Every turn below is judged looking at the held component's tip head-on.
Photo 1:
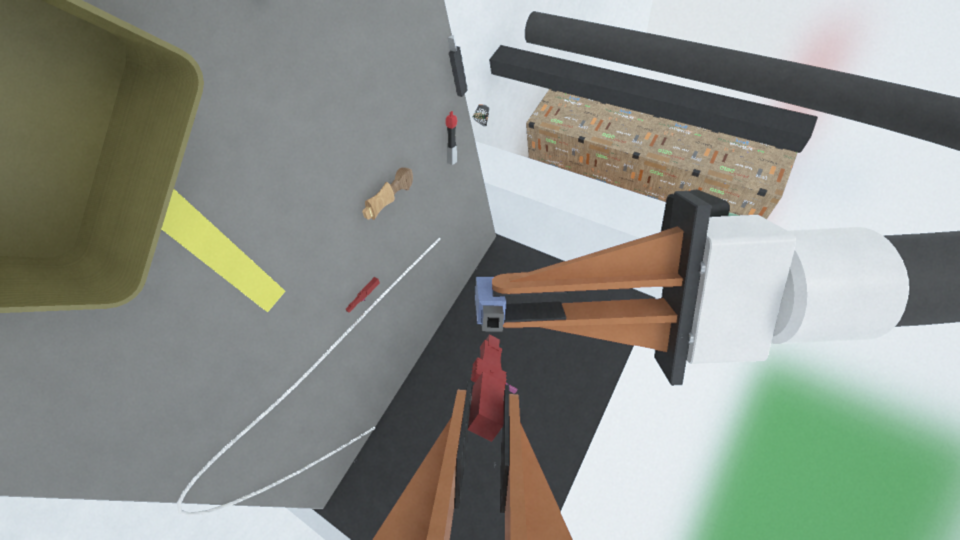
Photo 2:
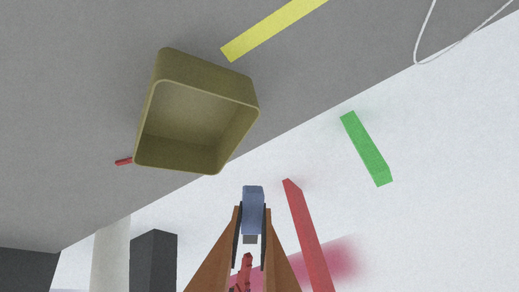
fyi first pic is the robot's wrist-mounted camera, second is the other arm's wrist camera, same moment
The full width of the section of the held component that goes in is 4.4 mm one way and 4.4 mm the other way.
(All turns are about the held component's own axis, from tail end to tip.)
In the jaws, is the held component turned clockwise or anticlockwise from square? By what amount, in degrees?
Anticlockwise, 27°
